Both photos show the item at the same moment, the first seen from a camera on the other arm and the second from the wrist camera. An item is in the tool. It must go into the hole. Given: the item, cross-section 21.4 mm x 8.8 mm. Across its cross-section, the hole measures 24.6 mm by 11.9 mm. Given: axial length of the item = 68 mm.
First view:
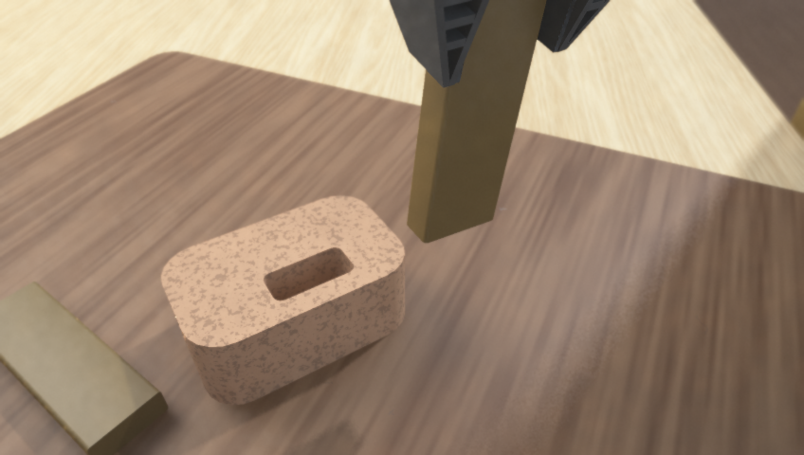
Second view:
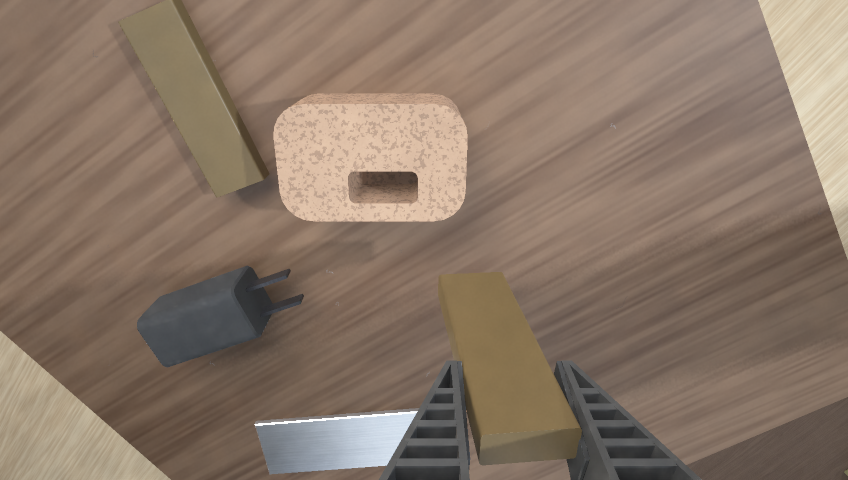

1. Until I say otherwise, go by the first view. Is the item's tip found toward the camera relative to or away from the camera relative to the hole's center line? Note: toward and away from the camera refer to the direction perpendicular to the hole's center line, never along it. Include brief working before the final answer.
The first view: tip at [450, 221], hole at [309, 272]
The second view: tip at [470, 284], hole at [383, 187]
Let g be the gap along the axis, d the offset away from the first view's camera, and s the offset to the right in the first view
s ≈ 38.2 mm
In the first view it looks 6.8 mm out along the axis: 0.71 g + 0.69 d - 0.11 s = 6.8
In the second view it looks 24.7 mm out along the axis: 0.31 g - 0.92 d + 0.24 s = 24.7
Solving: g = 24.0 mm, d = -8.8 mm
Answer: toward
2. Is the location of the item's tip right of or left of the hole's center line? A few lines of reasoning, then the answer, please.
Tip at [450, 221], hole at [309, 272]
Gap along the axis ≈ 24.3 mm
Pushed straight in, it lands at [446, 288]
Its miss has a component of 136.3 px right
Scale that way ≈ 3.57 px/mm
Offset = 136.3 / 3.57 = 38.2 mm
Answer: right
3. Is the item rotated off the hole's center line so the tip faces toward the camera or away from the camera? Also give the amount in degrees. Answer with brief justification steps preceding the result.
Tip at [450, 221]
50 mm back along its center line: [487, 21]
If it were straight, that would be at [463, 22]
The difference has a component of 1.9 px away from the camera
At about 2.18 px/mm, that's 1.9 / 2.18 = 0.9 mm
Its tail end leans asin(0.9 / 50) = 1° that way, so its tip points toward the camera
Answer: 1° toward
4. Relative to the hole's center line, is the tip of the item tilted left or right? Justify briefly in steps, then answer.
Tip at [450, 221]
50 mm back along its center line: [487, 21]
If it were straight, that would be at [463, 22]
The difference has a component of 25.0 px right
At about 5.15 px/mm, that's 25.0 / 5.15 = 4.9 mm
Its tail end leans asin(4.9 / 50) = 6° that way, so its tip points left
Answer: left
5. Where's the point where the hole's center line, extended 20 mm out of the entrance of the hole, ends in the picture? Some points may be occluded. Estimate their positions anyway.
[300, 219]
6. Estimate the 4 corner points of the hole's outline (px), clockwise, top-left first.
[260, 276], [337, 245], [356, 269], [276, 303]
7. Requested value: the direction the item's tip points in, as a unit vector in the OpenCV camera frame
[-0.09, 0.77, 0.64]
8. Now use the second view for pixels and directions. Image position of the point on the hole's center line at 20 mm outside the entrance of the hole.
[378, 206]
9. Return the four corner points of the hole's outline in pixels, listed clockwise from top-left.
[347, 171], [417, 171], [417, 203], [349, 203]
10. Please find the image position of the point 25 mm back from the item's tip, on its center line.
[486, 328]
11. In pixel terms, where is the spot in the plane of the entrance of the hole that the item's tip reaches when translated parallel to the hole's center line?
[464, 253]
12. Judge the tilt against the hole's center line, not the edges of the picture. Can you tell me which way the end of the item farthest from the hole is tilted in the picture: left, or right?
Right
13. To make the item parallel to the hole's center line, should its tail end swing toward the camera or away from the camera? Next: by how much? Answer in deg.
2° toward
